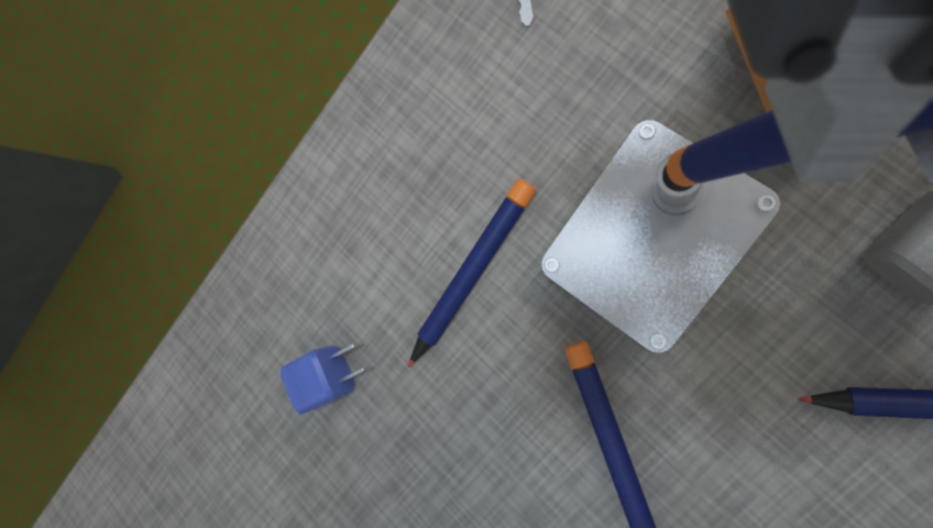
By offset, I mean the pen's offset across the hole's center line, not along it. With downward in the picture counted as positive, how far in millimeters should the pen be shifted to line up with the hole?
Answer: -3.3 mm
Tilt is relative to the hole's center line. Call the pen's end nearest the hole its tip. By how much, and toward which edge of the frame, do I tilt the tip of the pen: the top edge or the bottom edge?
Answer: 4° toward the bottom edge
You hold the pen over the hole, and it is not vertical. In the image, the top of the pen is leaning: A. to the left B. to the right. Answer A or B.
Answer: B
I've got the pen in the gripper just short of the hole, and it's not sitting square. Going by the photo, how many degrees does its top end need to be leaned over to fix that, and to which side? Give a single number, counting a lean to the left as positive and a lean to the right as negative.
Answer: 19°
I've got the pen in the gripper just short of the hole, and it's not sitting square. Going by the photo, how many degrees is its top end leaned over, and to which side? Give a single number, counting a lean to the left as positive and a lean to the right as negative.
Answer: -19°
